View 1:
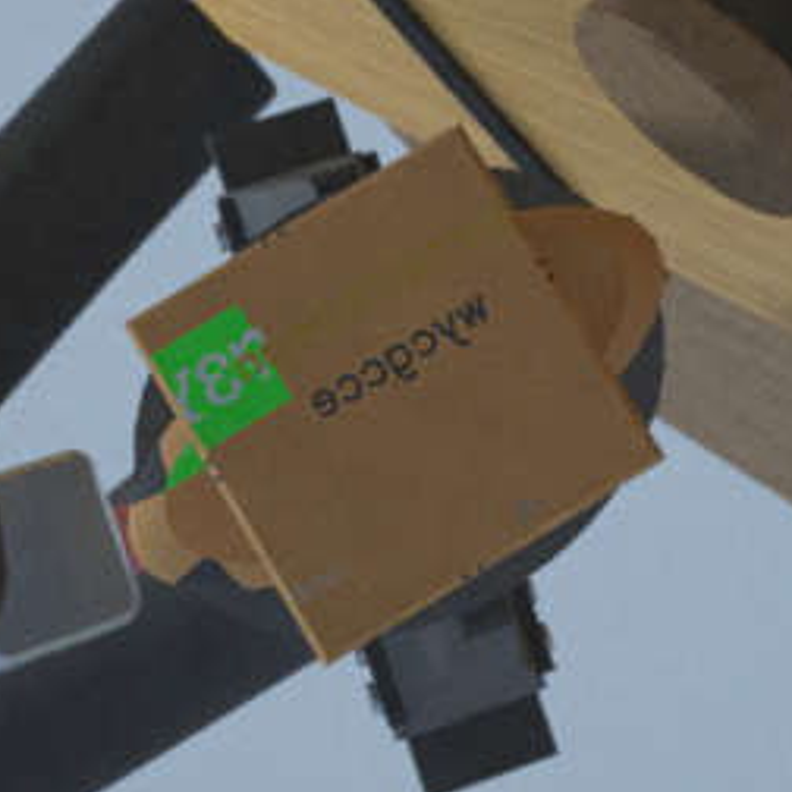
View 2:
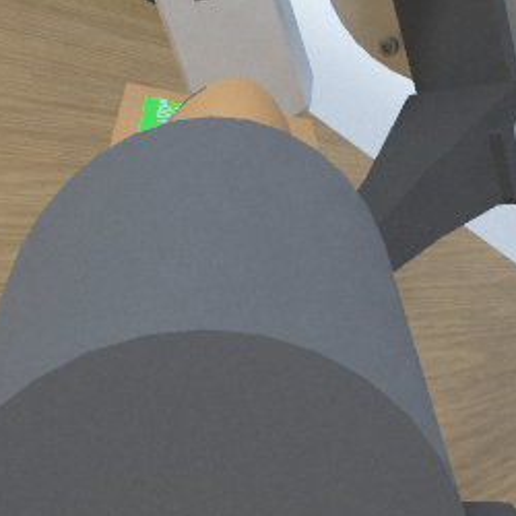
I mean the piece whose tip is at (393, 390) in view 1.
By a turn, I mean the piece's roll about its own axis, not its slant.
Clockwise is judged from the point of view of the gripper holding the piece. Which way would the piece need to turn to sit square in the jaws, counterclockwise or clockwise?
counterclockwise
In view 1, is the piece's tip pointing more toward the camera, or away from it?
toward
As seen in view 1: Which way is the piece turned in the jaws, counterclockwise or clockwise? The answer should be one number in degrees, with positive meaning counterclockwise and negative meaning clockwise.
12
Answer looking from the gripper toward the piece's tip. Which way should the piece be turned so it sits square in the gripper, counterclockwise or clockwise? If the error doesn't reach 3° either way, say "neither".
counterclockwise
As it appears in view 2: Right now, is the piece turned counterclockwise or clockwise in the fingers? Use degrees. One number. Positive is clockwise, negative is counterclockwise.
12
